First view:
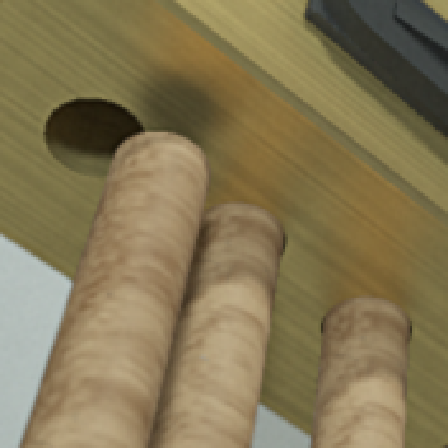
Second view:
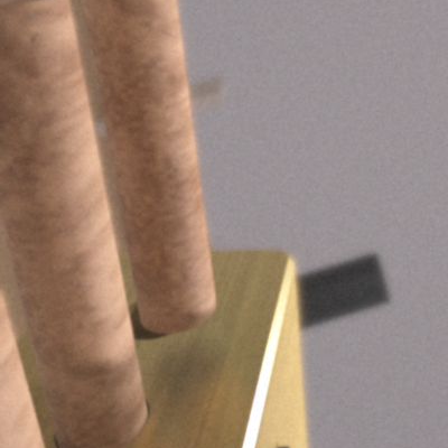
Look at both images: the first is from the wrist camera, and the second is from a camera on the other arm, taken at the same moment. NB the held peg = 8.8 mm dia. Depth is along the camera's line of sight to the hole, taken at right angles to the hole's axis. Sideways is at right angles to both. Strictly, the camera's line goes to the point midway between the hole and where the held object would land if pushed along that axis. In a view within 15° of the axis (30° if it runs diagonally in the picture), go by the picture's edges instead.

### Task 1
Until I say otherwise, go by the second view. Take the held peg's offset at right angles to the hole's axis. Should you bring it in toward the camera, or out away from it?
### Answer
Out away from it
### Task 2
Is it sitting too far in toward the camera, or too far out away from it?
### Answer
Too far in toward the camera
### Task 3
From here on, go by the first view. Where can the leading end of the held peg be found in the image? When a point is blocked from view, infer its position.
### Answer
(161, 170)
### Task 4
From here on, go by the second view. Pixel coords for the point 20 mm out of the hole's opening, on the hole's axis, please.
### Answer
(133, 179)
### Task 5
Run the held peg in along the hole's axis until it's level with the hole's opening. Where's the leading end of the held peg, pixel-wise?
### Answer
(183, 340)
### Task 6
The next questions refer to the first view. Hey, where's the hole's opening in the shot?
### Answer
(95, 138)
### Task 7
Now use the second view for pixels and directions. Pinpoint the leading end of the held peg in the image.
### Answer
(178, 308)
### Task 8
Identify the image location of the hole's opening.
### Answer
(156, 315)
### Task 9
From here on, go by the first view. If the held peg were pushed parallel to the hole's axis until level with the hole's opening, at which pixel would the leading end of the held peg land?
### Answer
(170, 138)
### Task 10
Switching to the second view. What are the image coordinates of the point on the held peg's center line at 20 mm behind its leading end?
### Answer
(155, 160)
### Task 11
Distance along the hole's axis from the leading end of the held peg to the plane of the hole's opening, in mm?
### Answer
4.8 mm
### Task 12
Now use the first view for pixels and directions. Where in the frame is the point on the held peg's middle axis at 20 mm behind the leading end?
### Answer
(116, 331)
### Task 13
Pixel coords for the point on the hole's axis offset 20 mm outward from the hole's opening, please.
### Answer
(43, 289)
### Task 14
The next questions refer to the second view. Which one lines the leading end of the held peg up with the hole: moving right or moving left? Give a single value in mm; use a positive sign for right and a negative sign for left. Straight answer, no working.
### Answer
-2.7
